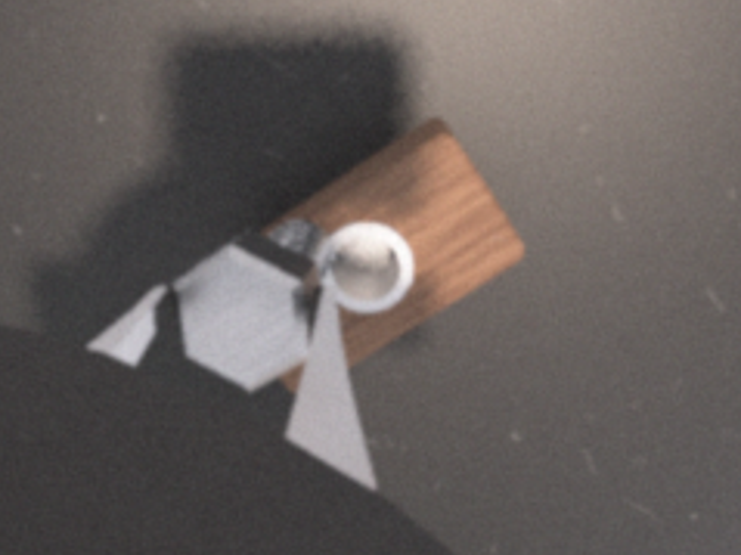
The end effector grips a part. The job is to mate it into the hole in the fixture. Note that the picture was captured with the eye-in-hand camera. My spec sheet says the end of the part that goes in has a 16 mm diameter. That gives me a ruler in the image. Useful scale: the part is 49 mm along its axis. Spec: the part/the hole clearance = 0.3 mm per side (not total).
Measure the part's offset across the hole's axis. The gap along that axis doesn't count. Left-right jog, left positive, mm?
-15.8 mm

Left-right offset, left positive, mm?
15.8 mm

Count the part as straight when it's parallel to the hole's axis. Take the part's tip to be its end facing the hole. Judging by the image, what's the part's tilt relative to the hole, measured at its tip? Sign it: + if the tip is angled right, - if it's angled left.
8.7°

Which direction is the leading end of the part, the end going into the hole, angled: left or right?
right

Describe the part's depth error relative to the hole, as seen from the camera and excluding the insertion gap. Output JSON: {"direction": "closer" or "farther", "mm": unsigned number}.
{"direction": "closer", "mm": 2.7}

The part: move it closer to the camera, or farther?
Farther

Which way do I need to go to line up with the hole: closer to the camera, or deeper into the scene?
Deeper into the scene.

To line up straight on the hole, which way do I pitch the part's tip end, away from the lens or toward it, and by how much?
Away from the lens, 1.8°
